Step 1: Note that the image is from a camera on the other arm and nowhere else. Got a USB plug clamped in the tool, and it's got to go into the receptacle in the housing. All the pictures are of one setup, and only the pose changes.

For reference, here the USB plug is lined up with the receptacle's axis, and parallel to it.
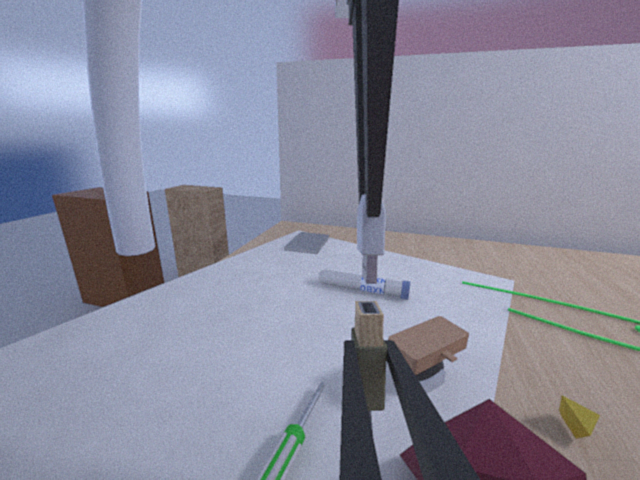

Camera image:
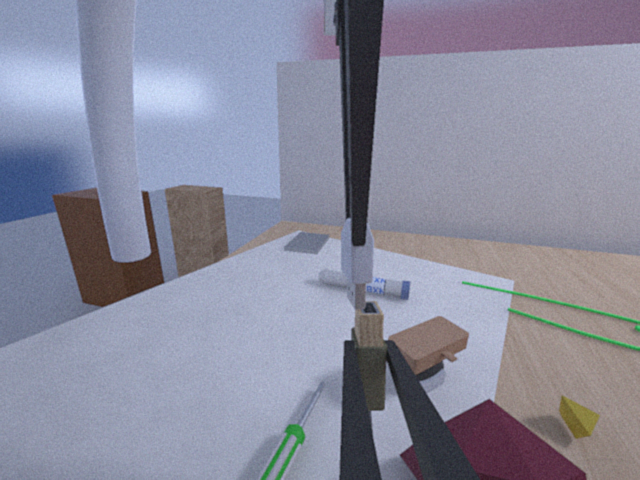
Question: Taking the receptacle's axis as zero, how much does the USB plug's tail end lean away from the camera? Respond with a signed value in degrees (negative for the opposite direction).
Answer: -8

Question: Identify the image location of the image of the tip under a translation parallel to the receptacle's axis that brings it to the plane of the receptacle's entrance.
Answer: (355, 307)

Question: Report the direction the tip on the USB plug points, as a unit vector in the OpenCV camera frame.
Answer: [0.02, 0.96, 0.27]

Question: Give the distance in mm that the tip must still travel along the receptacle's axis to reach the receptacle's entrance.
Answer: 2 mm

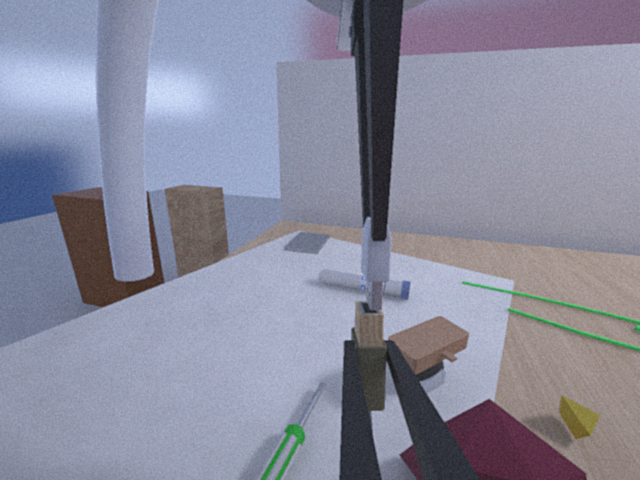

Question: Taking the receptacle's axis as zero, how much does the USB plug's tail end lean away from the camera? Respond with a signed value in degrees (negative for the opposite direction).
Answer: -1

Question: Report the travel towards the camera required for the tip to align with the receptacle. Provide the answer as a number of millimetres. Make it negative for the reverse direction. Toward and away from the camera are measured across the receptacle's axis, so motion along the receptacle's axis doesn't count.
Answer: -3

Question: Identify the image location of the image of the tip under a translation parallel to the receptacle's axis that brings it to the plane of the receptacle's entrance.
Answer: (373, 310)

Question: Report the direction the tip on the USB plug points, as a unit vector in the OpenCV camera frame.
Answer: [0.00, 0.99, 0.15]

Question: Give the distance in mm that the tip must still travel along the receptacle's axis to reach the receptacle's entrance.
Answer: 3 mm
